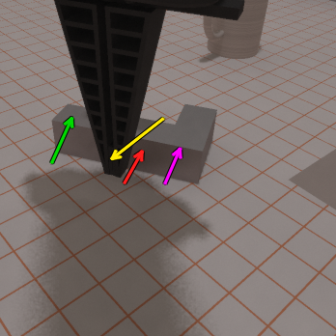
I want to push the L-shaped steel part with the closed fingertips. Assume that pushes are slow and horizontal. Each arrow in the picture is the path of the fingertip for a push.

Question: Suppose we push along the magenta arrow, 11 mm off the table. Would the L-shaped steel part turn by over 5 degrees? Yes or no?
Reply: Yes
